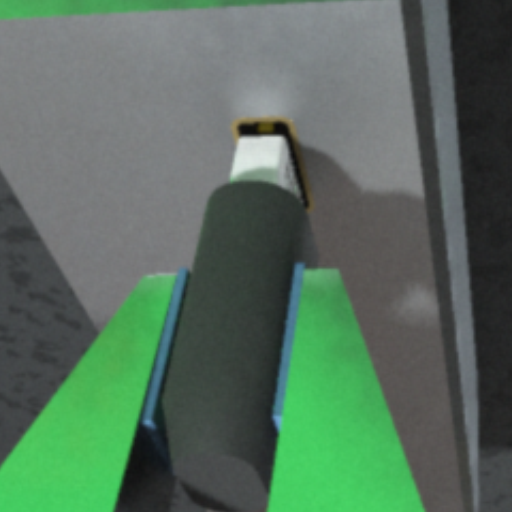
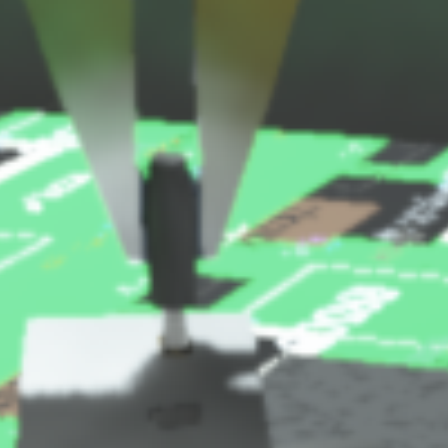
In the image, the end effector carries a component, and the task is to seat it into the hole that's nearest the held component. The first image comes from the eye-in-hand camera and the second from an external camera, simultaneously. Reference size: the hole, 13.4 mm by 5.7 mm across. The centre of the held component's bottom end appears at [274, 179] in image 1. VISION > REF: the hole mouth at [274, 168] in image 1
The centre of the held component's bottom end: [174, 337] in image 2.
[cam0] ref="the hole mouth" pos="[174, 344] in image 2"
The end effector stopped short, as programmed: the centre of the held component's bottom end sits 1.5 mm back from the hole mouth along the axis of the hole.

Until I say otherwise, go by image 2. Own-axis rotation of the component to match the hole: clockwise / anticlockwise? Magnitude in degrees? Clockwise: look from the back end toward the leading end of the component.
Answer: 0°
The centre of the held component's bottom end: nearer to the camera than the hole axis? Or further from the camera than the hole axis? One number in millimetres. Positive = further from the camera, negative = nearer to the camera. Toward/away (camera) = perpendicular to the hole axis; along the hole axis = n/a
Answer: -0.3
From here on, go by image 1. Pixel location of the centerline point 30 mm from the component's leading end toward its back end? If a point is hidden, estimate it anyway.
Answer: [235, 405]
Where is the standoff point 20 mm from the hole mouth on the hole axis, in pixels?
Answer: [251, 307]
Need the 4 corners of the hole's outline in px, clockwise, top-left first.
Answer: [234, 122], [287, 120], [311, 209], [263, 211]
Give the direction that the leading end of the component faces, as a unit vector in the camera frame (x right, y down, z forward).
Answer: [0.00, -0.80, 0.60]
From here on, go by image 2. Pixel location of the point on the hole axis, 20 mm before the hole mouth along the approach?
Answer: [171, 250]
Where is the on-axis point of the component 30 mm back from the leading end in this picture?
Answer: [169, 196]
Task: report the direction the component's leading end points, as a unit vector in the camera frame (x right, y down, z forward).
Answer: [0.05, 0.97, 0.22]
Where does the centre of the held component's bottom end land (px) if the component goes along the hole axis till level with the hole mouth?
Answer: [175, 344]
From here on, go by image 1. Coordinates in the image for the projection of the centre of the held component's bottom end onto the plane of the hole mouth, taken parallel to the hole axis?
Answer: [275, 170]
